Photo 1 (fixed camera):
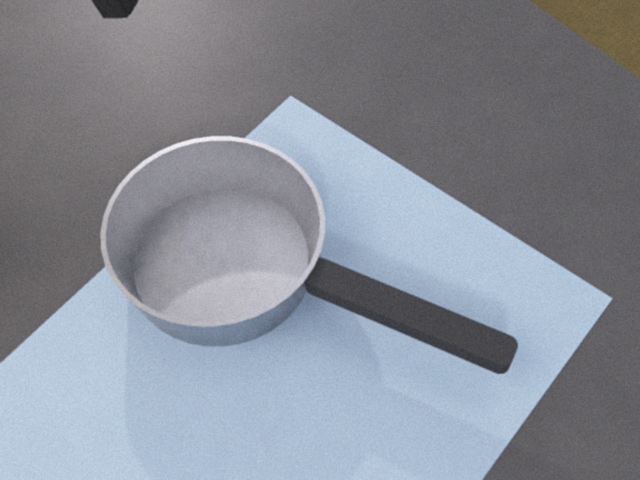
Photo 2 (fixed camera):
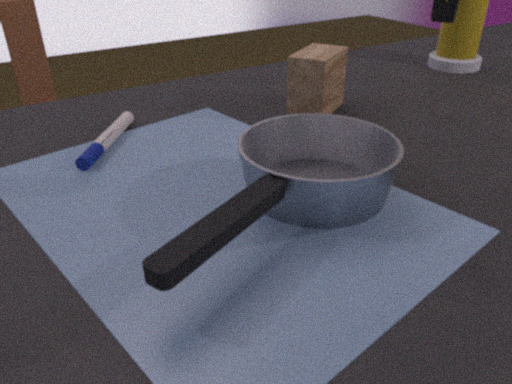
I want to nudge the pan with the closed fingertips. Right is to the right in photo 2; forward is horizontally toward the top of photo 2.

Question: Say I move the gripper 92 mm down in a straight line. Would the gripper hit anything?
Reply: No.
